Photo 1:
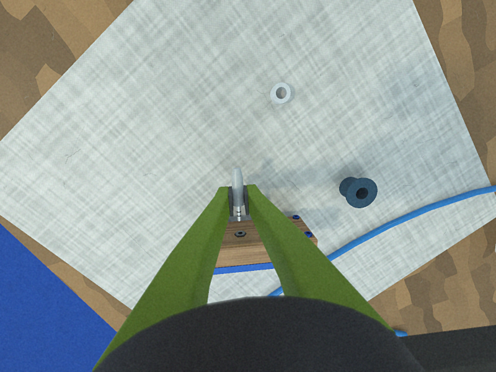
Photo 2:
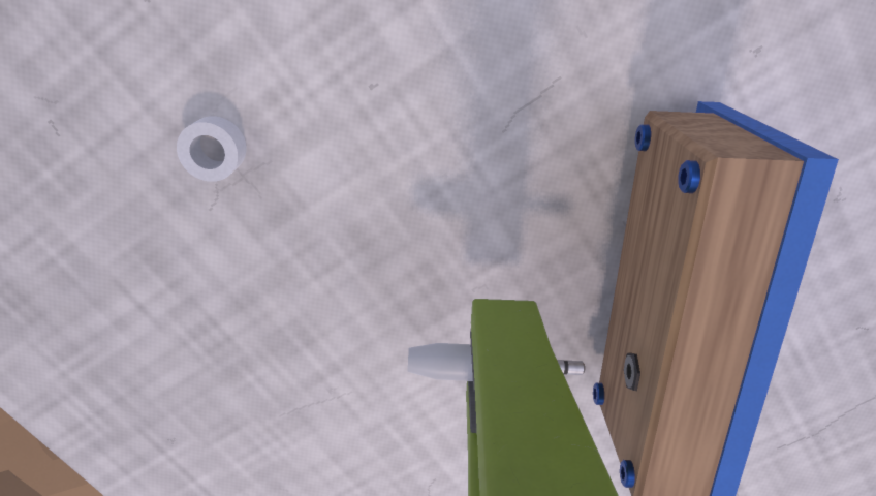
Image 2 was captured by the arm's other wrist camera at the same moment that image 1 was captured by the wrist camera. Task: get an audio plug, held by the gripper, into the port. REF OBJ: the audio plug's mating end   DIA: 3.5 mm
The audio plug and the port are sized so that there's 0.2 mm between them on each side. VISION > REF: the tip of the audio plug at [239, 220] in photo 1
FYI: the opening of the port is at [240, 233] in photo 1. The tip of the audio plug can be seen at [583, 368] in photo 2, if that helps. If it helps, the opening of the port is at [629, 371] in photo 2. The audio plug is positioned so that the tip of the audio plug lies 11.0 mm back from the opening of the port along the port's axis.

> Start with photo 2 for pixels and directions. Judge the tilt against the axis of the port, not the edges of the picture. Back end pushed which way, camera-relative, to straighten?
Away from the camera.
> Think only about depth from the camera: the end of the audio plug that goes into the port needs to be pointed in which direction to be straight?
Toward the camera
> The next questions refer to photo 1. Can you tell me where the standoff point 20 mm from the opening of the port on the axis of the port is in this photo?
[238, 210]
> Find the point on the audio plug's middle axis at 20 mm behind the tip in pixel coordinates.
[238, 197]
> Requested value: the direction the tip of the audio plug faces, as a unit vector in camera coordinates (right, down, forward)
[0.03, 0.95, 0.30]
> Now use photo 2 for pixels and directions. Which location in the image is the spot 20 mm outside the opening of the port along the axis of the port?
[547, 368]
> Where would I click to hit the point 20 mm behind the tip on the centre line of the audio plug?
[502, 364]
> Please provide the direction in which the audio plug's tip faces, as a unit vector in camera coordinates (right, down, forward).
[1.00, 0.06, 0.04]
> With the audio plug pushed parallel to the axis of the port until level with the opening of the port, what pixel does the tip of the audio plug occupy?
[628, 369]
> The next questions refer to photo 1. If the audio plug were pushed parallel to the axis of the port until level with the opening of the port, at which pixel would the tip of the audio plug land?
[240, 232]
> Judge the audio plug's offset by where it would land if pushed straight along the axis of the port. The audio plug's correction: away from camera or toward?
Toward the camera.
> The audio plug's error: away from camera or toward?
Away from the camera.
